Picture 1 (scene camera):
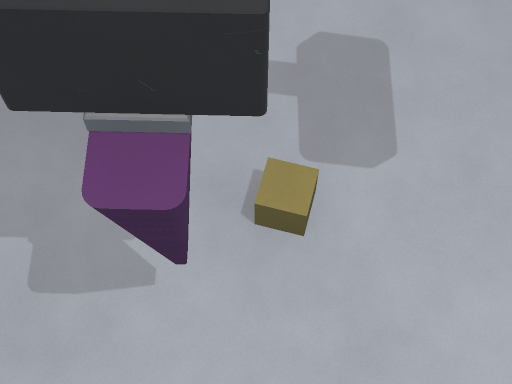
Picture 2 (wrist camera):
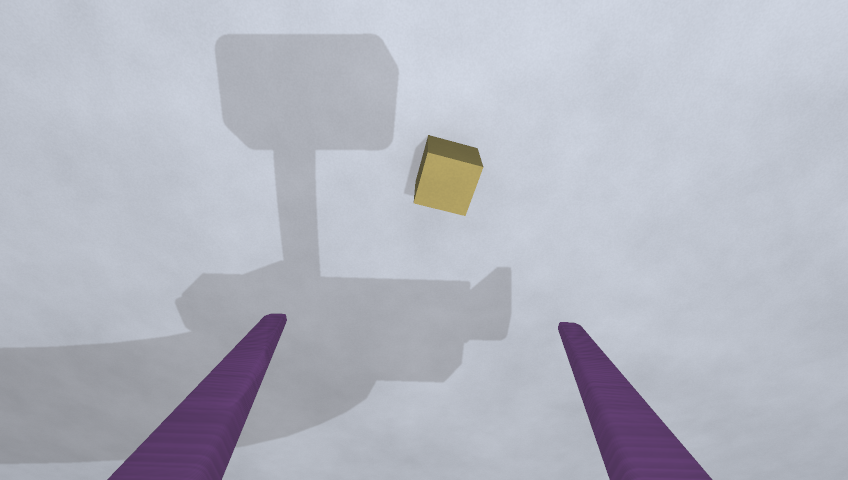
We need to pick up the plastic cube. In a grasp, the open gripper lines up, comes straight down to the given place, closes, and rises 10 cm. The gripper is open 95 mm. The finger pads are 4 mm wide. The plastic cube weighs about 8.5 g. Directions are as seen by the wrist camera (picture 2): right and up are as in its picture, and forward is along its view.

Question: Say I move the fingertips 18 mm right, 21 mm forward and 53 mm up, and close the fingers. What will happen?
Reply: It's held firmly, and lifts cleanly.

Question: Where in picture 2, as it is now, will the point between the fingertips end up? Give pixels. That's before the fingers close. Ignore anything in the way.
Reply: (468, 179)
